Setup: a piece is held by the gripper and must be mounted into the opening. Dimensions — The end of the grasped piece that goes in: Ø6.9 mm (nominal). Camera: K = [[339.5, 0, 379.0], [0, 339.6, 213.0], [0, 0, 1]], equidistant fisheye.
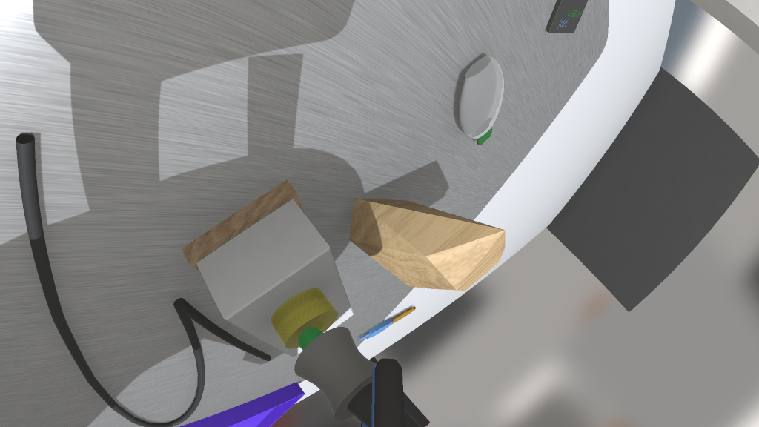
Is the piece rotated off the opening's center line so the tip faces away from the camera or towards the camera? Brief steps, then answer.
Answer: If it were straight, the piece would be seen about 74° from end-on
It's seen about 61° from end-on
Its tail end leans 74 - 61 = 13° towards the camera, so its tip points away from the camera
Answer: away

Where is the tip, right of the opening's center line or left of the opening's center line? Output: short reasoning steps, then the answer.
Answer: Tip at (307, 335), opening at (312, 330)
Gap along the axis ≈ 1.7 mm
Pushed straight in, it lands at (304, 330)
Its miss has a component of 6.8 px left
Scale that way ≈ 3.81 px/mm
Offset = 6.8 / 3.81 = 1.8 mm
Answer: left

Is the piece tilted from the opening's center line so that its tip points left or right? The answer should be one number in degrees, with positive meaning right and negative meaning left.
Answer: -6

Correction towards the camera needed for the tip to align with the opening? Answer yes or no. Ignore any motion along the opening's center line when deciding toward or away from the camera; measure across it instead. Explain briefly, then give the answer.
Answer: Tip at (307, 335), opening at (312, 330)
Gap along the axis ≈ 1.7 mm
Pushed straight in, it lands at (304, 330)
Its miss has a component of 4.7 px towards the camera
Scale that way ≈ 1.12 px/mm
Offset = 4.7 / 1.12 = 4.2 mm
Answer: no
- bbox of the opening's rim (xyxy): [300, 321, 324, 338]
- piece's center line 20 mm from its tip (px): (360, 391)
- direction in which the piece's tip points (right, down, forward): [-0.68, -0.47, 0.56]
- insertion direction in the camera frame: [-0.62, -0.66, 0.42]
